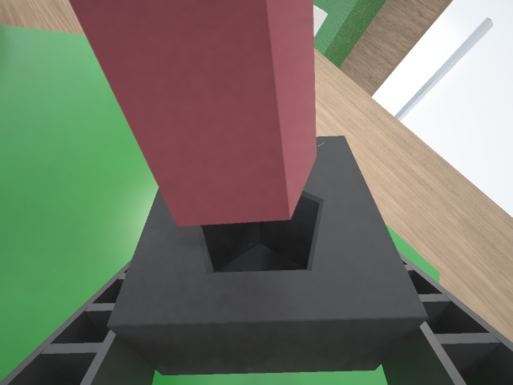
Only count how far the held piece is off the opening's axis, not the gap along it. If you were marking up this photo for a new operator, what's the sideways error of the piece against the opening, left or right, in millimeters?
Left, 3 mm
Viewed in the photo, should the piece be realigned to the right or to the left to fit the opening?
Right
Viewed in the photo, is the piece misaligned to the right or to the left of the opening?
Left
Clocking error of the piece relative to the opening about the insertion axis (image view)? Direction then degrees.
CW 4 deg
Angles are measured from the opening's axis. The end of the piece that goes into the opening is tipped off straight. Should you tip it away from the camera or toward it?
away
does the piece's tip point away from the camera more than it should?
no
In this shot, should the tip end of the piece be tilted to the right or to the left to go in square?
It should be tilted to the left.
